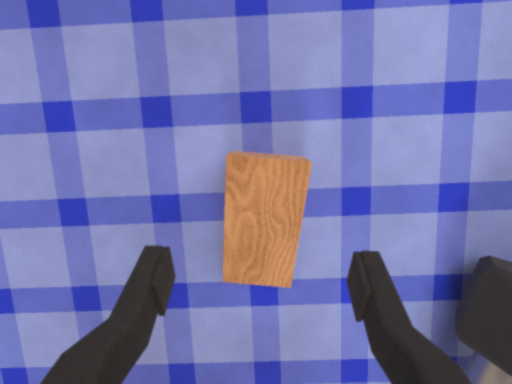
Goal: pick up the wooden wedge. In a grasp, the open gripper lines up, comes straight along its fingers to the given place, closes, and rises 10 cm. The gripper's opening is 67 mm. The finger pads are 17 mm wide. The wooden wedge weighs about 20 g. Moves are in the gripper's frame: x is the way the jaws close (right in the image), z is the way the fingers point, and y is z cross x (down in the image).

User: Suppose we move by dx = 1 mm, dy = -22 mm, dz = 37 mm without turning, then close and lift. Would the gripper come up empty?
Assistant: No.
